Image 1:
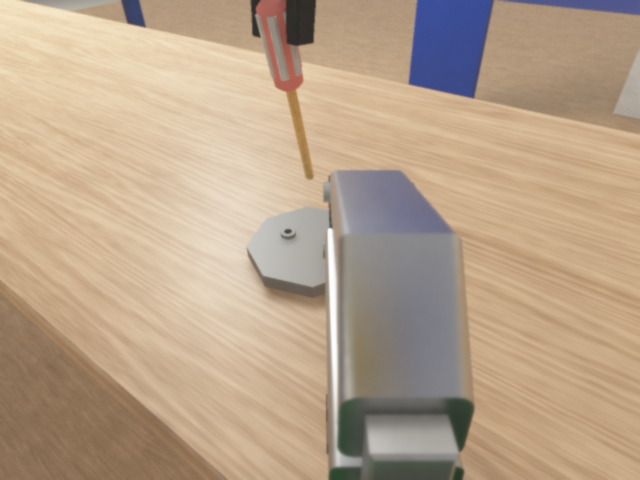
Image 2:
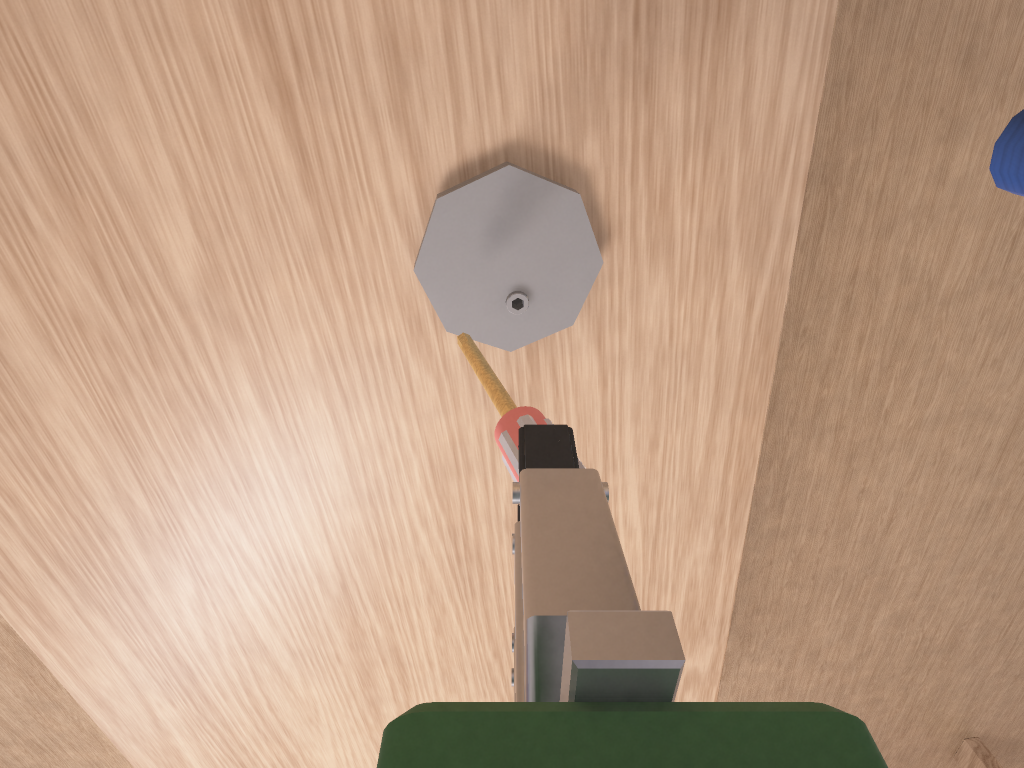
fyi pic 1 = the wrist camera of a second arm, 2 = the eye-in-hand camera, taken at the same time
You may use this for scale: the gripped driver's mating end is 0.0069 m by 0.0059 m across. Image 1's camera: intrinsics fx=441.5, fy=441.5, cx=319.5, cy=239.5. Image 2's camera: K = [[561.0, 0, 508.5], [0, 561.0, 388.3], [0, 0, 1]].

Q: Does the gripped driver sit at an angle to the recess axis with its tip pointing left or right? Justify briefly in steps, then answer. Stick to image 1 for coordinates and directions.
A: Tip at (310, 177)
50 mm back along its center line: (298, 123)
If it were straight, that would be at (307, 115)
The difference has a component of 10.0 px left
At about 1.44 px/mm, that's 10.0 / 1.44 = 6.9 mm
Its rear end leans asin(6.9 / 50) = 8° that way, so its tip points right
Final answer: Right
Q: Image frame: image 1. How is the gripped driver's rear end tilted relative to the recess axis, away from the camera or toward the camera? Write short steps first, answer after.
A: If it were straight, the gripped driver would be seen about 59° from end-on
It's seen about 50° from end-on
Its rear end leans 59 - 50 = 9° toward the camera, so its tip points away from the camera
Final answer: Toward
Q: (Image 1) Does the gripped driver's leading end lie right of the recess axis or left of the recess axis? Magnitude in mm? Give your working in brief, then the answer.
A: Tip at (310, 177), recess at (288, 231)
Gap along the axis ≈ 34.0 mm
Pushed straight in, it lands at (311, 213)
Its miss has a component of 24.5 px right
Scale that way ≈ 1.25 px/mm
Offset = 24.5 / 1.25 = 19.6 mm
Final answer: Right, 19.6 mm
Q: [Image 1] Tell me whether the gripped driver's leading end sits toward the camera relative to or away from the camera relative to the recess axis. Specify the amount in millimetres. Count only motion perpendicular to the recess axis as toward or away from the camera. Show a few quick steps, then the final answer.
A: Image 1: tip at (310, 177), recess at (288, 231)
Image 2: tip at (463, 338), recess at (517, 304)
Let g be the gap along the axis, d the offset away from image 1's camera, and s the offset to the right in image 1
s ≈ 19.7 mm
In image 1 it looks 40.0 mm out along the axis: 0.79 g + 0.61 d - 0.02 s = 40.0
In image 2 it looks -29.0 mm across the axis (right is positive): -0.87 d - 0.5 s = -29.0
Solving: g = 34.1 mm, d = 22.0 mm
Final answer: Away, 22.0 mm
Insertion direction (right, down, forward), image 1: [0.02, 0.78, 0.63]
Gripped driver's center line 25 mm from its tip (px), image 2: (477, 361)
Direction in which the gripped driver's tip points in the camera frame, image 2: [-0.31, -0.46, 0.83]
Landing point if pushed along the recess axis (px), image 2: (461, 310)
